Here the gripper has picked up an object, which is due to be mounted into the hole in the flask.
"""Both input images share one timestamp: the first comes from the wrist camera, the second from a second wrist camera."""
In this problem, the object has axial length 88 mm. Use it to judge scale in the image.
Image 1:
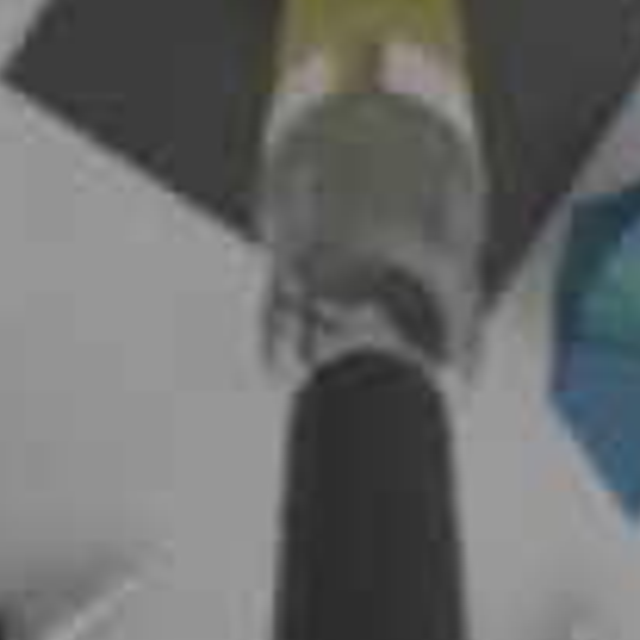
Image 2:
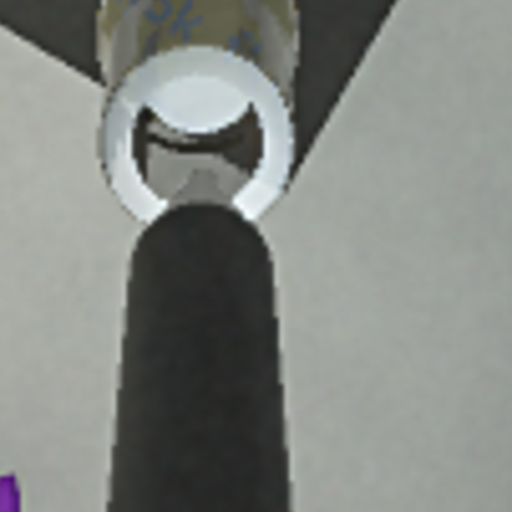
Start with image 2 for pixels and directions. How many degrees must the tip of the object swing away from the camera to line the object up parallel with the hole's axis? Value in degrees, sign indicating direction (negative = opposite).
-1

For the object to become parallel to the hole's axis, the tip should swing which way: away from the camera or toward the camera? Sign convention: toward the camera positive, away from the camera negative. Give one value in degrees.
1

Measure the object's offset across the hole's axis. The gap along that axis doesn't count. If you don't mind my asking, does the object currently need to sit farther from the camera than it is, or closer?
closer

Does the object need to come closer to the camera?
Yes.

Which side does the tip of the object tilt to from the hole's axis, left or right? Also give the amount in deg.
0°

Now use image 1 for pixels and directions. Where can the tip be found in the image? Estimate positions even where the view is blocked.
(368, 316)

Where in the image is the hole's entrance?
(372, 335)

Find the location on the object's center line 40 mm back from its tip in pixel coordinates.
(370, 582)

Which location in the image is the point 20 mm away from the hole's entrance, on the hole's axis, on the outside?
(372, 448)

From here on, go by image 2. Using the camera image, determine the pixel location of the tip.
(202, 180)

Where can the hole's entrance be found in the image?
(197, 142)

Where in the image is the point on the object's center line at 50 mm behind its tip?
(199, 482)

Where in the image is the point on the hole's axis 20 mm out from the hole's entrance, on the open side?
(197, 237)

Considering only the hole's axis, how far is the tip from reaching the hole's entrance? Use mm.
2 mm

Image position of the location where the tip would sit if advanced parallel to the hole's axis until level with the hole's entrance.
(202, 170)

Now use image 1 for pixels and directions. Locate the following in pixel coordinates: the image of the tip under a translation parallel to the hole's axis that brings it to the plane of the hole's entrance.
(368, 304)

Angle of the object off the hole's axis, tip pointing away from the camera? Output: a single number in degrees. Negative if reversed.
-1
